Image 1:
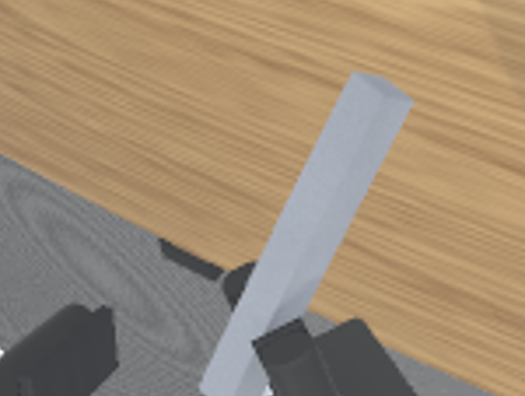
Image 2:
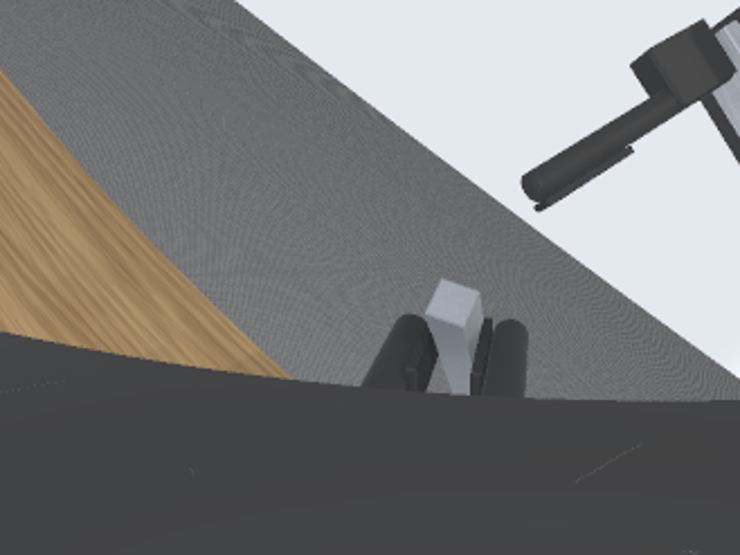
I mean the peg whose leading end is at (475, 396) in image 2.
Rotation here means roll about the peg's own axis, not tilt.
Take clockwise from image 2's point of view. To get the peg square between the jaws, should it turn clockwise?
No

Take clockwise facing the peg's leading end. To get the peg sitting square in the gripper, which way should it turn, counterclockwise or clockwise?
Clockwise

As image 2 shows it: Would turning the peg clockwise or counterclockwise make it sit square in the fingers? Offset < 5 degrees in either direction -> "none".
Counterclockwise

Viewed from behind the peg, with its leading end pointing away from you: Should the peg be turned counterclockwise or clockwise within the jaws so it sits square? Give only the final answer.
Counterclockwise
